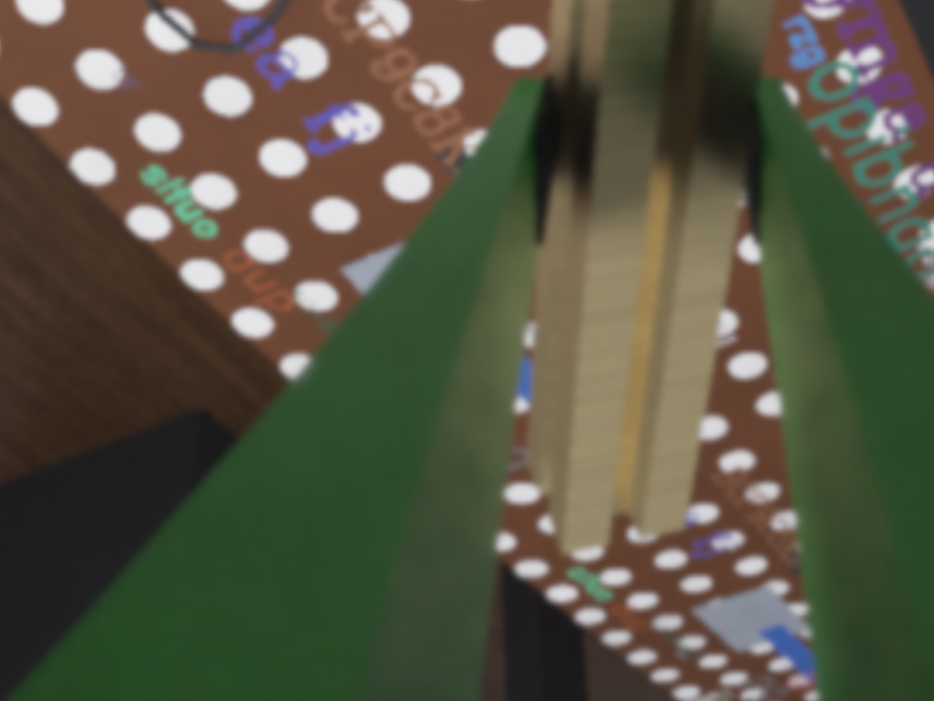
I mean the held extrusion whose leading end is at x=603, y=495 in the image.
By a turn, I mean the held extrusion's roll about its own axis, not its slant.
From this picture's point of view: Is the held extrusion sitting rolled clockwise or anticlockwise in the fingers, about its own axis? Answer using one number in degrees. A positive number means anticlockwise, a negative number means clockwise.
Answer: 20
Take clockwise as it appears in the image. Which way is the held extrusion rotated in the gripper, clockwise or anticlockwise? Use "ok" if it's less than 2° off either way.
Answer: anticlockwise
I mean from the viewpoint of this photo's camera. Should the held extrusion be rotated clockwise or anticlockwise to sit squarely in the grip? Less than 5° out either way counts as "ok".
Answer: clockwise
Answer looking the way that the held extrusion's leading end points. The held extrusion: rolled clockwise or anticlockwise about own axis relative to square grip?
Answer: anticlockwise
